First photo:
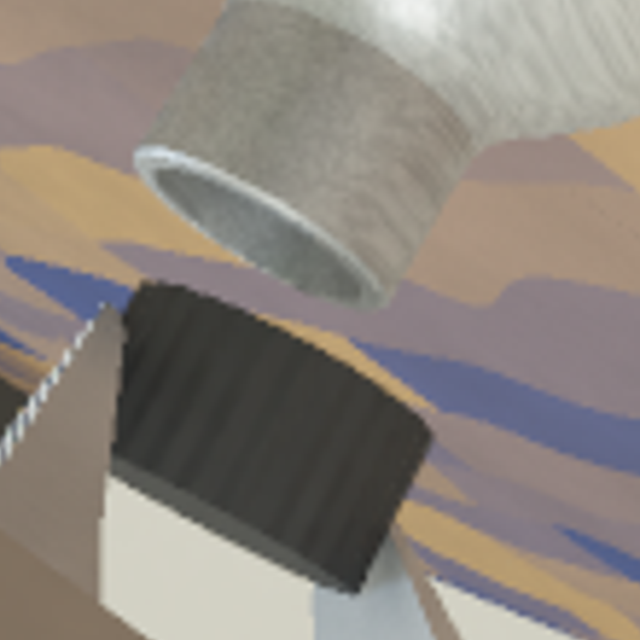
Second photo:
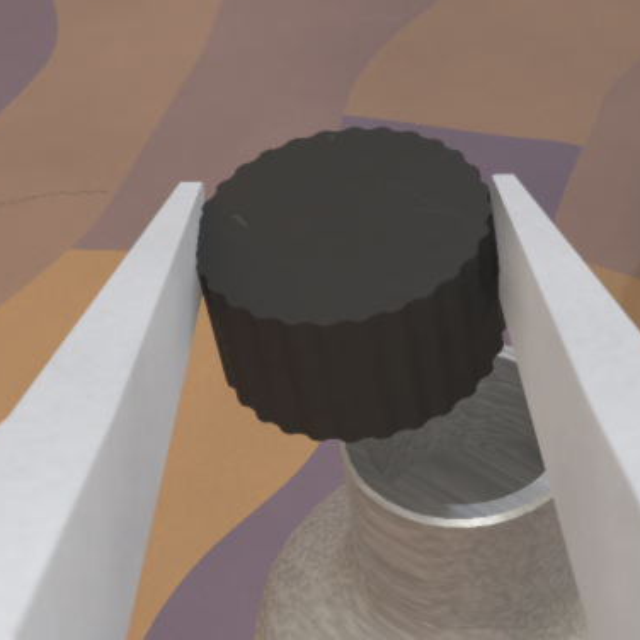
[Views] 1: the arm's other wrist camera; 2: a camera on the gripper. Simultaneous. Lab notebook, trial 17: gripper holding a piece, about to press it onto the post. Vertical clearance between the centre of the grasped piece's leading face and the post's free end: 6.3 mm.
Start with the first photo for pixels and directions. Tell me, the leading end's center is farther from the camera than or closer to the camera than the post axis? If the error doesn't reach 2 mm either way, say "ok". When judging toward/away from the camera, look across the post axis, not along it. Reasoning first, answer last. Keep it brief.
The first photo: leading end at [284, 363], post at [256, 235]
The second photo: leading end at [362, 331], post at [462, 423]
Let g be the gap along the axis, d the offset away from the first photo's camera, and s the offset to the right in the first photo
s ≈ 7.2 mm
In the first photo it looks 7.9 mm out along the axis: 0.98 g + 0.22 d - 0.01 s = 7.9
In the second photo it looks 9.2 mm out along the axis: 0.69 g + 0.71 d - 0.14 s = 9.2
Solving: g = 6.3 mm, d = 8.3 mm
Answer: farther
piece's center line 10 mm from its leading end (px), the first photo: [228, 470]
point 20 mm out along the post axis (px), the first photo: [124, 453]
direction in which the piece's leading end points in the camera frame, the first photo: [0.46, -0.86, 0.22]
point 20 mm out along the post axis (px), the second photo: [448, 259]
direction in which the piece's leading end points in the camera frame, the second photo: [0.14, 0.84, 0.53]
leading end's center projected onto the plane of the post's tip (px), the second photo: [369, 379]
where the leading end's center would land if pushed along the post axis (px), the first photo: [321, 299]
